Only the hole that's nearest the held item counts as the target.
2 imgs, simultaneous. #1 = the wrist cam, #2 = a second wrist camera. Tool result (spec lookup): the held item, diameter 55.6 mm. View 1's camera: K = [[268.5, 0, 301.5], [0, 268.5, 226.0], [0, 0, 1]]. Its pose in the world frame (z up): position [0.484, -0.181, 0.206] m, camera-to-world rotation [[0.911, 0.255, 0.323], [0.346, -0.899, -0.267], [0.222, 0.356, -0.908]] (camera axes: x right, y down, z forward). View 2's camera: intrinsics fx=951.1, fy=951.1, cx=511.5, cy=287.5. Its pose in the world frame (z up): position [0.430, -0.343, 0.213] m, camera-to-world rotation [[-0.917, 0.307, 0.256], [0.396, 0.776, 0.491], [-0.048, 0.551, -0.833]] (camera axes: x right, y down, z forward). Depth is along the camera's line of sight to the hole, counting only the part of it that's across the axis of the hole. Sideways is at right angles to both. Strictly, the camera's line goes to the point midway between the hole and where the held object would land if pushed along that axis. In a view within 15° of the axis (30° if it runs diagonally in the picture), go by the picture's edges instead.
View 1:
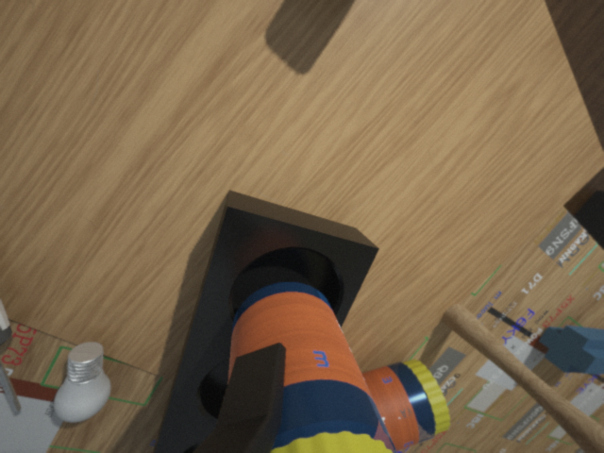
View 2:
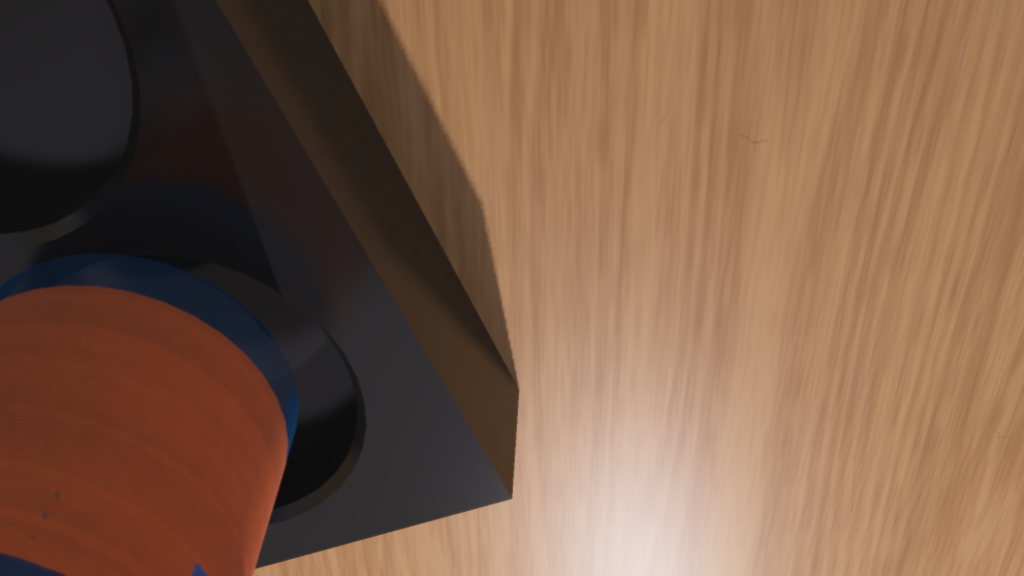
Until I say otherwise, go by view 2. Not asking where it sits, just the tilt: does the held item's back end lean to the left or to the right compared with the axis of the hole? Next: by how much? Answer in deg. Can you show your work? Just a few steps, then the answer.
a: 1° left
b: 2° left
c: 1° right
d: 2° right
Leading end at (141,384)
30 mm back along its center line: (73,510)
If it were straight, that would be at (66,512)
The difference has a component of 6.2 px to the right
At about 7.05 px/mm, that's 6.2 / 7.05 = 0.9 mm
Its back end leans asin(0.9 / 30) = 2° that way, so its leading end points to the left
=> d
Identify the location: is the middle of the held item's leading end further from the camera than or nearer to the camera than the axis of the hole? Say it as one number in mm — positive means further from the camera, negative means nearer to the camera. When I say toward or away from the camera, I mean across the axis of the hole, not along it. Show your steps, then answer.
View 2: leading end at (141,384), hole at (187,404)
View 1: leading end at (283,323), hole at (288,299)
Let g be the gap along the axis, d the offset away from view 2's camera, and s the offset to the right in view 2
s ≈ -8.8 mm
In view 2 it looks -0.1 mm out along the axis: 0.71 g + 0.7 d + 0.02 s = -0.1
In view 1 it looks -6.4 mm across the axis (right is positive): 1.0 d - 0.03 s = -6.4
Solving: g = 6.7 mm, d = -6.7 mm
=> -6.7
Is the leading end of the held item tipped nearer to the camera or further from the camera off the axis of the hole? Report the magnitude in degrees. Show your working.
If it were straight, the held item would be seen about 45° from end-on
It's seen about 43° from end-on
Its back end leans 45 - 43 = 2° nearer to the camera, so its leading end points further from the camera
=> 2° further
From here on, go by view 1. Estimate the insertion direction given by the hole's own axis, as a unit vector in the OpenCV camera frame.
[-0.22, -0.36, 0.91]
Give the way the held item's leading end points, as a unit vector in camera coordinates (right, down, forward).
[-0.18, -0.34, 0.92]
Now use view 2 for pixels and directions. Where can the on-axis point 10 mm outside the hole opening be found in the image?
(168,441)
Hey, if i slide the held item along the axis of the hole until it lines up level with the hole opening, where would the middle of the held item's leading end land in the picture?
(154,360)
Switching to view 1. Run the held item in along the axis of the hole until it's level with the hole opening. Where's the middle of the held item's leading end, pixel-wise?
(281,315)
